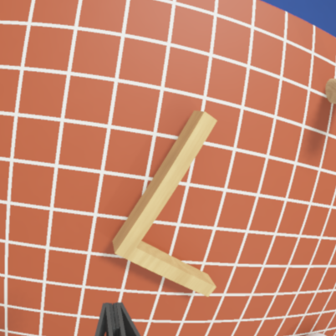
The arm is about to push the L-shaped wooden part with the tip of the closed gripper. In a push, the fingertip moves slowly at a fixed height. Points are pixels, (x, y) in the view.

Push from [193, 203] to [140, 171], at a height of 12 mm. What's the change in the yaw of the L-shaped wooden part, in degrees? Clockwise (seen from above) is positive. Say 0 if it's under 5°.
-20
